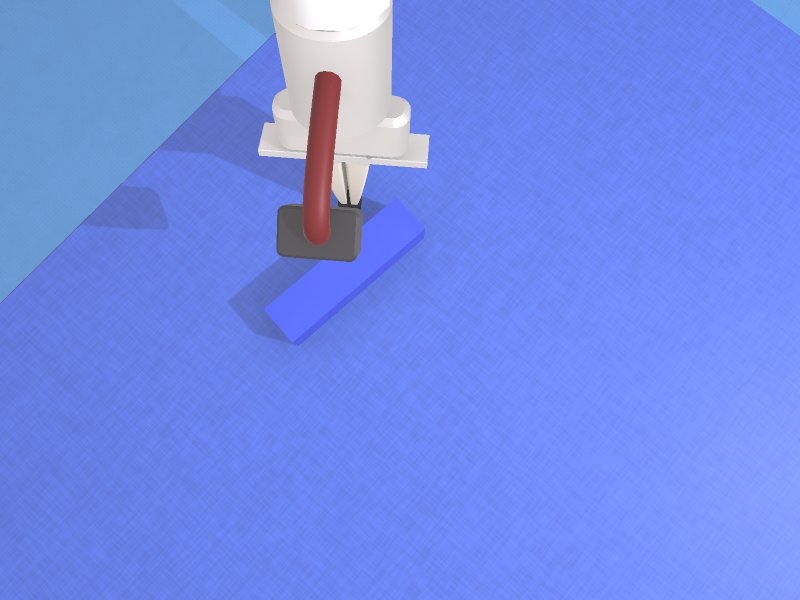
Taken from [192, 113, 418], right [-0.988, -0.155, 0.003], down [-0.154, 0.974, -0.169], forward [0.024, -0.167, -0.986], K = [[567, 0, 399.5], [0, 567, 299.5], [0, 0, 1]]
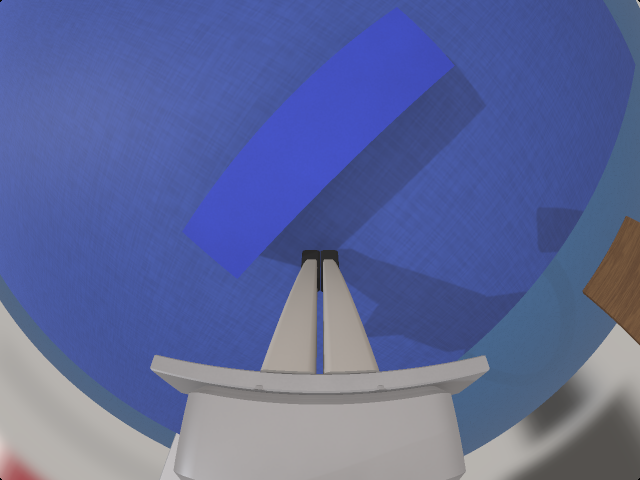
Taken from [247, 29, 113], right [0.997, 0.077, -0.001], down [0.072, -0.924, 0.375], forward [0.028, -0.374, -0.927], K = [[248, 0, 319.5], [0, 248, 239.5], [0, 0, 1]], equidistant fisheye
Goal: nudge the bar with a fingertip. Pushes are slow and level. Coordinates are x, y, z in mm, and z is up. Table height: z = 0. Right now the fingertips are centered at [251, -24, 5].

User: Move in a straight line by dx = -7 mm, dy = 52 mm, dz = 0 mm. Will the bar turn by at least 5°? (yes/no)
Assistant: yes

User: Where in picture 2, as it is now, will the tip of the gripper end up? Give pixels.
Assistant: [312, 145]

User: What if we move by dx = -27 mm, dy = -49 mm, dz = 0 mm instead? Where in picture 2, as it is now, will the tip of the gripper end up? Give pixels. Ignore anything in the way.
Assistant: [267, 328]

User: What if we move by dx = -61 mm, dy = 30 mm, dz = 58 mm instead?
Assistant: [113, 231]

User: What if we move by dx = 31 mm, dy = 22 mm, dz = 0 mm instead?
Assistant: [389, 218]
